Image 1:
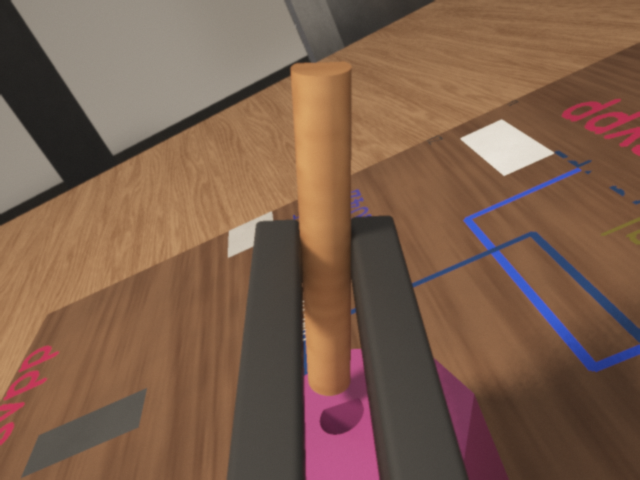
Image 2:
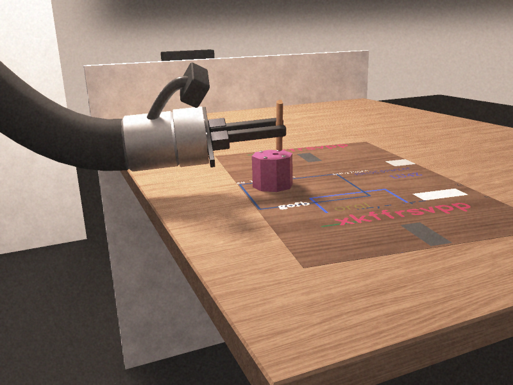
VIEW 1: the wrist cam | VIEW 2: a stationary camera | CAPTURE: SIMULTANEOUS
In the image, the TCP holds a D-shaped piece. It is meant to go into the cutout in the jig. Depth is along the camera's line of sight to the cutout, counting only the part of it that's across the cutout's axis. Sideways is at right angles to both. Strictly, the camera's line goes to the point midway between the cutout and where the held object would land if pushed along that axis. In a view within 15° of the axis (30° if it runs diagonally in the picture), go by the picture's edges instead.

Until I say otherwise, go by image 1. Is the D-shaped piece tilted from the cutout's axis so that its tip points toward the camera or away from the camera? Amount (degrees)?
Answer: away, 11°
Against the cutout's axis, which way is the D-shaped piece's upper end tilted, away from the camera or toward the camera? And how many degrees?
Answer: toward, 11°
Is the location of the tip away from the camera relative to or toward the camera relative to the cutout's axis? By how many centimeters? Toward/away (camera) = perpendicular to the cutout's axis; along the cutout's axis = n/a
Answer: away, 0.4 cm
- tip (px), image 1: (329,379)
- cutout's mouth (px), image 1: (341,414)
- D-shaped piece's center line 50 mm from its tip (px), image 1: (324,191)
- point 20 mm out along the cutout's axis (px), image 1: (306,355)
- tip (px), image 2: (279,148)
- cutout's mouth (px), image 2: (276,153)
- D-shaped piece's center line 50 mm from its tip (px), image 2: (280,117)
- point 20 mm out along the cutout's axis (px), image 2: (276,139)
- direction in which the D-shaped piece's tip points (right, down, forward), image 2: [0.02, 0.76, 0.65]
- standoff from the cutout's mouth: 0.7 cm
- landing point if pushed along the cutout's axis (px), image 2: (279,153)
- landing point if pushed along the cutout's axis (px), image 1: (340,399)
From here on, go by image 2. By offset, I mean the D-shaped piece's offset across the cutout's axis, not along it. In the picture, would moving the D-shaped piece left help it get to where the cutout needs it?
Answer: Yes
